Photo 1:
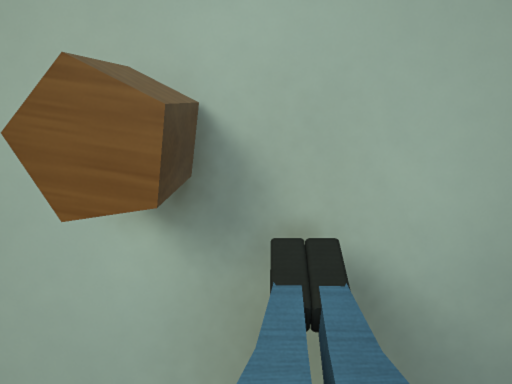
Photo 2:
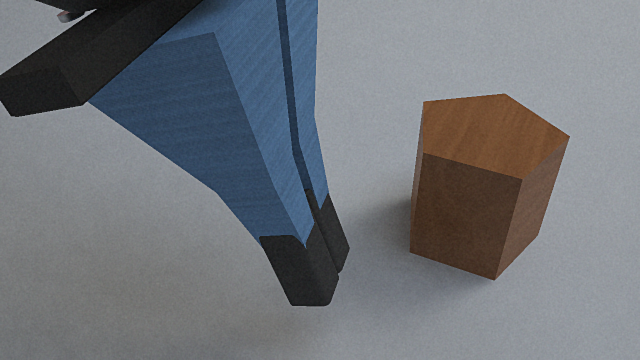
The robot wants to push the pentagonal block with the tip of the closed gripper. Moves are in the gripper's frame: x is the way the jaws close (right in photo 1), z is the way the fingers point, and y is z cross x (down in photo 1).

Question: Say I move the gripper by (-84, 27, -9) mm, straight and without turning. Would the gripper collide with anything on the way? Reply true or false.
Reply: false

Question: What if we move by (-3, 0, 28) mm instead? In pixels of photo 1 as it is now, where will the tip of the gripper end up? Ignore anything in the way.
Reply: (291, 203)
